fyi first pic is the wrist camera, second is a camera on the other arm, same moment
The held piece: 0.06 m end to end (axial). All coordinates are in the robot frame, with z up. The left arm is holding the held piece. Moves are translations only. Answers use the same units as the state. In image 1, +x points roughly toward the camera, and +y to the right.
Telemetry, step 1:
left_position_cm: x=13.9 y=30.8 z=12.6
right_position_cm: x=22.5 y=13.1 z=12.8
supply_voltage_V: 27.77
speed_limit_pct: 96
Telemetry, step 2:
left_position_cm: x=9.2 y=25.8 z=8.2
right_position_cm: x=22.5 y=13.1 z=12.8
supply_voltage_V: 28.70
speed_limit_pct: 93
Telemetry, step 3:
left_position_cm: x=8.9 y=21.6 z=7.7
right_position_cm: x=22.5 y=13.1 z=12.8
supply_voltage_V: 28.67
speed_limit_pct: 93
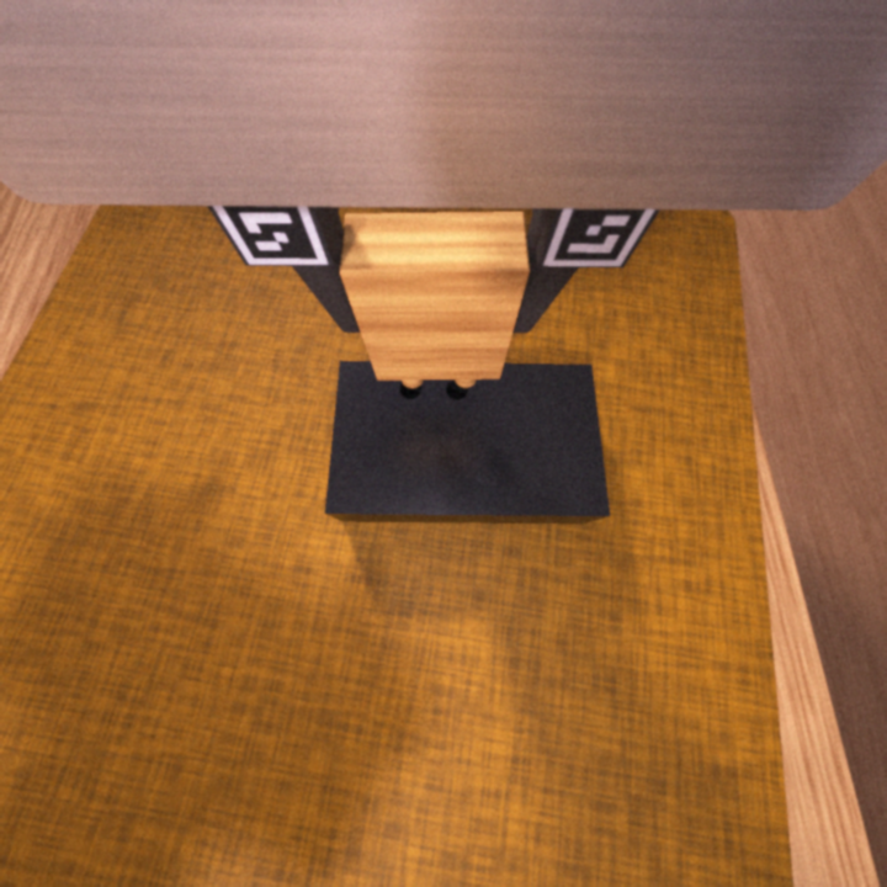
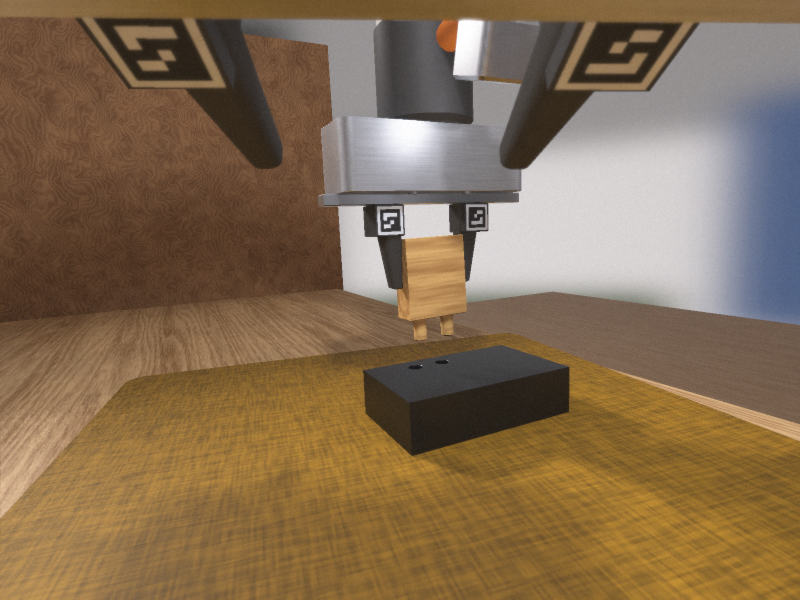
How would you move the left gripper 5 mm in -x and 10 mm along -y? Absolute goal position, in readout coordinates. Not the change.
x=8.4 y=20.6 z=7.7
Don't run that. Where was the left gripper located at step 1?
x=13.9 y=30.8 z=12.6
